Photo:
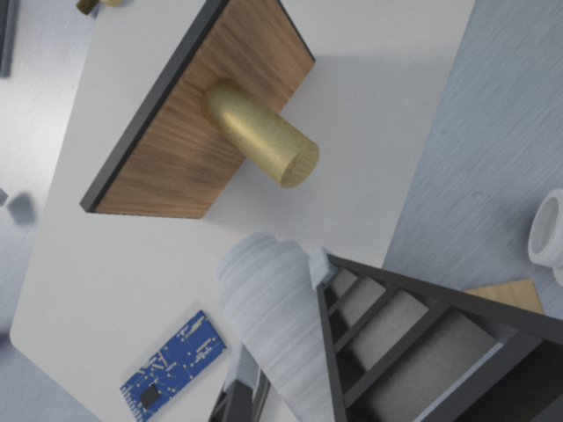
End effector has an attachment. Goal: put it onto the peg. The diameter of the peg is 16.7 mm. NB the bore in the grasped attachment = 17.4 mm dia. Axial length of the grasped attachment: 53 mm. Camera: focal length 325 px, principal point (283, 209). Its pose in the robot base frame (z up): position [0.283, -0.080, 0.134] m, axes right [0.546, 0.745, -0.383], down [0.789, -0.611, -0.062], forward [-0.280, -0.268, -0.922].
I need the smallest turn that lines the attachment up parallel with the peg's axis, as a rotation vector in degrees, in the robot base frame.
[-1, 2, 5]

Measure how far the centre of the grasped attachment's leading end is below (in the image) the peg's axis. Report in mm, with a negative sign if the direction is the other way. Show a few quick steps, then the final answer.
Leading end at (243, 253), peg at (303, 169)
Gap along the axis ≈ 1.1 mm
Pushed straight on, it lands at (240, 251)
Its miss has a component of 102.2 px down in the image
Scale that way ≈ 3.17 px/mm
Offset = 102.2 / 3.17 = 32.2 mm
Answer: +32.2

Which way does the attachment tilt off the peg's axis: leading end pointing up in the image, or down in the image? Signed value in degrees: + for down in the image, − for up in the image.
-5

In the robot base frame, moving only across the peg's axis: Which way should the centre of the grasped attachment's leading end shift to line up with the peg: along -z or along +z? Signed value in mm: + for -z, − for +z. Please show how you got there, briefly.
Move down in the image ≈ -32.2 mm, along [0.21, -0.95, 0.25]
Move farther from the camera ≈ -9.0 mm, along [0.05, -0.24, -0.97]
z: -32.2 × 0.25 + -9.0 × -0.97 = 0.7 mm
Answer: -0.7

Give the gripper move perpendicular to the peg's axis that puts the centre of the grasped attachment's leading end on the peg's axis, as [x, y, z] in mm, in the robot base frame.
[-7.2, 32.7, 0.8]
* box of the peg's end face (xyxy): [287, 151, 319, 187]
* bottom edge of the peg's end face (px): (288, 186)
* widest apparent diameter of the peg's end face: 46 px
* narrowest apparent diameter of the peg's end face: 16 px
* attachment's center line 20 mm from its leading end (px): (281, 302)
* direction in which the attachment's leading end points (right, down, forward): [-0.63, -0.69, 0.35]
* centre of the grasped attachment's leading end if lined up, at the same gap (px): (306, 172)
